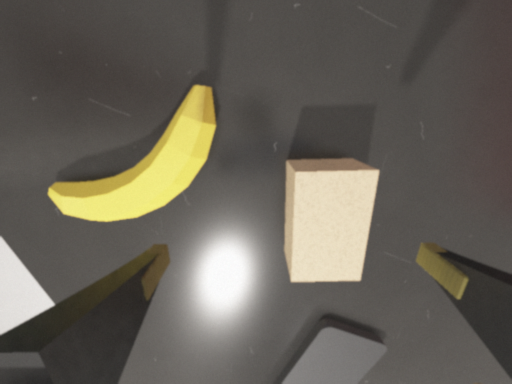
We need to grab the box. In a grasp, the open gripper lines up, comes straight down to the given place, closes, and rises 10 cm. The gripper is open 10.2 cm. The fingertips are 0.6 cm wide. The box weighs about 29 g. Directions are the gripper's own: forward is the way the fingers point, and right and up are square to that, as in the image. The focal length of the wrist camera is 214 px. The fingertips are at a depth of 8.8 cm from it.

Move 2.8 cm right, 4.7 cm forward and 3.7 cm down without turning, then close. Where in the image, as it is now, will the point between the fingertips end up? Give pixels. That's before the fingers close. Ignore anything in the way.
[320, 256]

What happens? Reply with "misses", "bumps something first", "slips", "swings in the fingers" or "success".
success

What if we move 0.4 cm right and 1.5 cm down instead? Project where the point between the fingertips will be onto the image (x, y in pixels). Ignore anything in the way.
[300, 282]

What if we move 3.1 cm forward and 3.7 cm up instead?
[287, 150]

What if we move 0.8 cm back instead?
[297, 264]

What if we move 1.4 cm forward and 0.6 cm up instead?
[289, 223]
